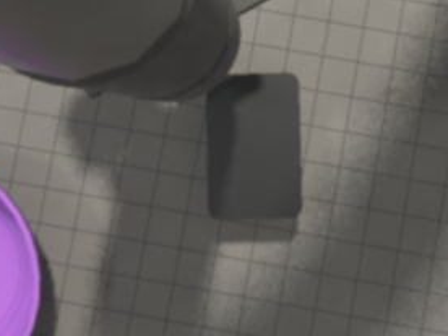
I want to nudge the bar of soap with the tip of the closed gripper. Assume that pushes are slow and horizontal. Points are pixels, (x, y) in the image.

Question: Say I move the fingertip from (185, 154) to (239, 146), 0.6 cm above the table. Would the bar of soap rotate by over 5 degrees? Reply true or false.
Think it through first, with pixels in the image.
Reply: In the image, it goes mostly right.
The center of mass is at (255, 144).
The push's line passes through the center of mass.
Pushing right, through the center of mass, slides it with almost no turn.
Answer: false
